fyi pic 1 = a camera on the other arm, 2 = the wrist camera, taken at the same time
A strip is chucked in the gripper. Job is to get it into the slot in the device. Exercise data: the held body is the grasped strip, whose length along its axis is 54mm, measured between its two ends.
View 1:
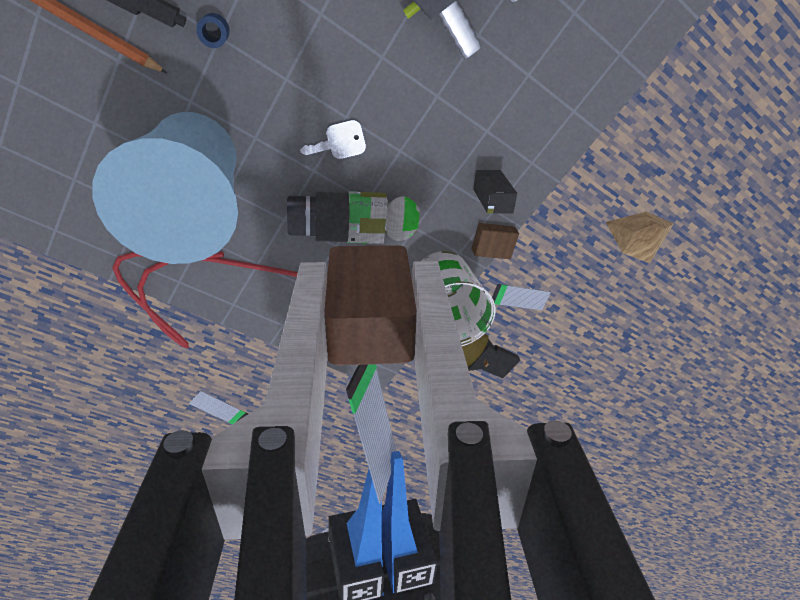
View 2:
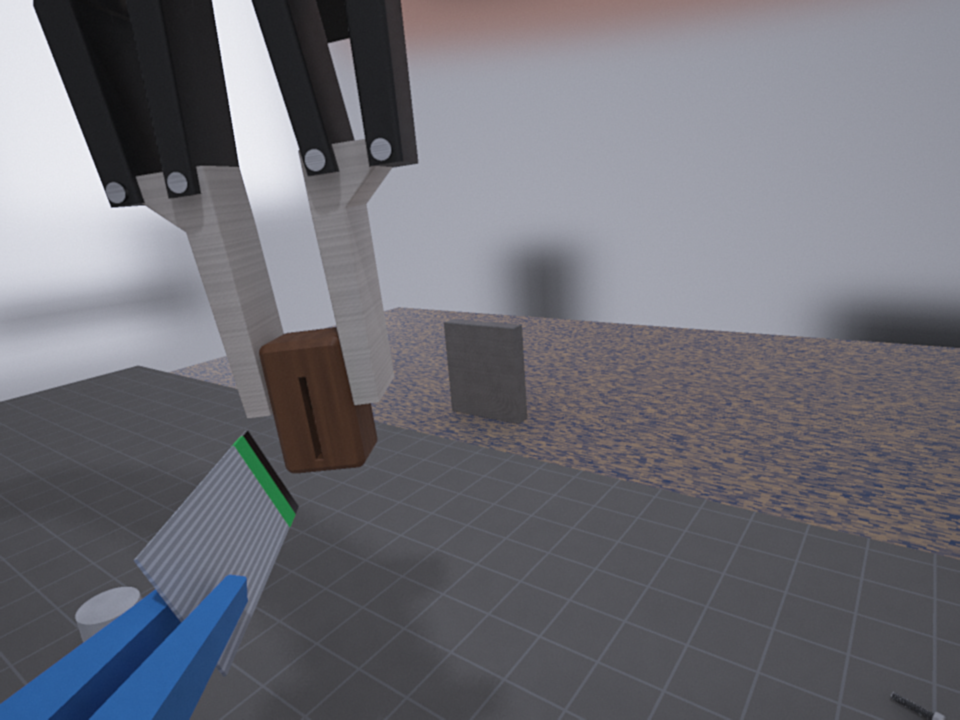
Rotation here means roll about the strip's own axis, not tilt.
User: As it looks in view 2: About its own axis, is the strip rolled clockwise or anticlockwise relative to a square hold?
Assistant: Anticlockwise
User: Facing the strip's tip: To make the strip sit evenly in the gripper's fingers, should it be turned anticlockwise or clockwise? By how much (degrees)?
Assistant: Anticlockwise, 31.8°
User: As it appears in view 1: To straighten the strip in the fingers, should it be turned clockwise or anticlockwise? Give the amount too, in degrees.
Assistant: Anticlockwise, 31.8°
